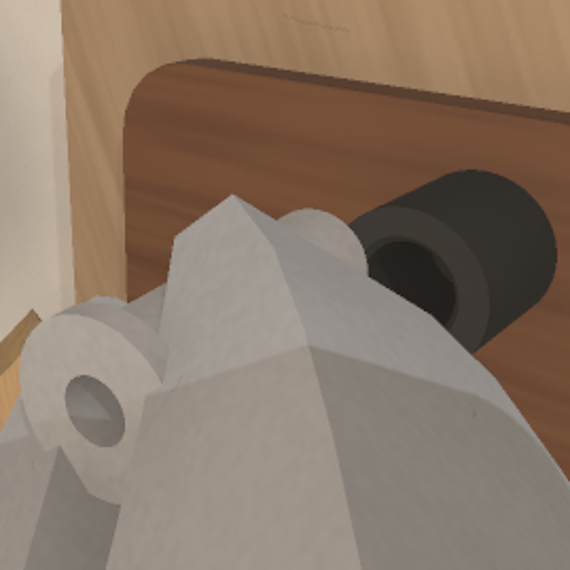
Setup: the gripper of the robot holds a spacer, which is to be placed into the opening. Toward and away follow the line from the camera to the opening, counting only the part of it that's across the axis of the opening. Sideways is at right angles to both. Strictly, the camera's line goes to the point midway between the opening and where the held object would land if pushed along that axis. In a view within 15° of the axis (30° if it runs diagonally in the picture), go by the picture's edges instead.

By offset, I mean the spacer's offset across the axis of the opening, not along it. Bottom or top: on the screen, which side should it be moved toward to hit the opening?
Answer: bottom

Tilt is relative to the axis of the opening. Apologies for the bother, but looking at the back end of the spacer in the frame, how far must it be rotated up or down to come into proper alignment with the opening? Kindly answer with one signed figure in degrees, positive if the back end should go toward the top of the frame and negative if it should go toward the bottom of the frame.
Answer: +4°

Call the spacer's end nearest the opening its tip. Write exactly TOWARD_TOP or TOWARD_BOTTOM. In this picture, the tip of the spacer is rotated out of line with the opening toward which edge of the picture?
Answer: TOWARD_TOP

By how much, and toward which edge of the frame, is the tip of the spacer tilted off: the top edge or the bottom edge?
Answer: 4° toward the top edge

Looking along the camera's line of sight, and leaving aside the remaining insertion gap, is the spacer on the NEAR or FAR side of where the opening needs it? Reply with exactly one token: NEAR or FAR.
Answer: NEAR

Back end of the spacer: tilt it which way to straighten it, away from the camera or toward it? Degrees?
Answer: Away from the camera, 5°

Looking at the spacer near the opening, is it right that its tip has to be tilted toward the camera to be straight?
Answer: Yes
